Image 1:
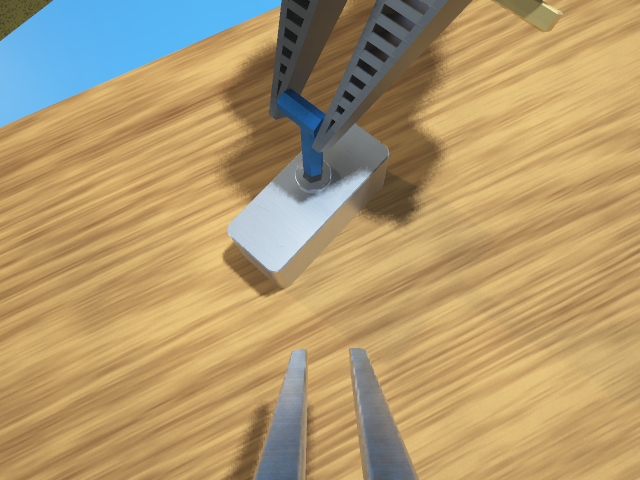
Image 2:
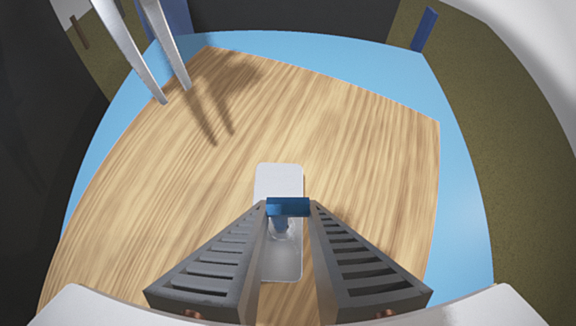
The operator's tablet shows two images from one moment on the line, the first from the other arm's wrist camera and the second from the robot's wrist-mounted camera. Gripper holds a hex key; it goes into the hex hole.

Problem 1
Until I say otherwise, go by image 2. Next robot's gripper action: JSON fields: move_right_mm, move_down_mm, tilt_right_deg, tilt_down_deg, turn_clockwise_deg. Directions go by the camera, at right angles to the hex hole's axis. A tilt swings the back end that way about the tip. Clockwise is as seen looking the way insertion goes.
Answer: {"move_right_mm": 0.7, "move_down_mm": 0.1, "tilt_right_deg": 2, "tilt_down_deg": -2, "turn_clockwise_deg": 2}
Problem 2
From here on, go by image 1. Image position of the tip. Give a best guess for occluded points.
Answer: (313, 168)
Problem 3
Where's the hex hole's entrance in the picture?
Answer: (313, 173)
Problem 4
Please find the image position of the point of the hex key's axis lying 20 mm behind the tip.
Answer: (312, 147)
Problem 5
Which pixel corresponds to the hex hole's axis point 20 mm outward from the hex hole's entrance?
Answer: (310, 153)
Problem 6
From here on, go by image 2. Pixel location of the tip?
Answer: (280, 224)
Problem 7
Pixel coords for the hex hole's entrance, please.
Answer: (281, 226)
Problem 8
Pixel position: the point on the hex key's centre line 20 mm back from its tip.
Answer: (279, 217)
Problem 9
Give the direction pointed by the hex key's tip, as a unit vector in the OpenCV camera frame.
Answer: [0.00, 0.45, 0.90]
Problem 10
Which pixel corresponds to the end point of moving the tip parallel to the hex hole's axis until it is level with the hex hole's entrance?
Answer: (280, 226)
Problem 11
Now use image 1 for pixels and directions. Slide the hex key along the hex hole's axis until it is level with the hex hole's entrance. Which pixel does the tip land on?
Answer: (314, 174)
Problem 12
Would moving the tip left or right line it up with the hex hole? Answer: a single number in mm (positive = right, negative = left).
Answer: -0.5
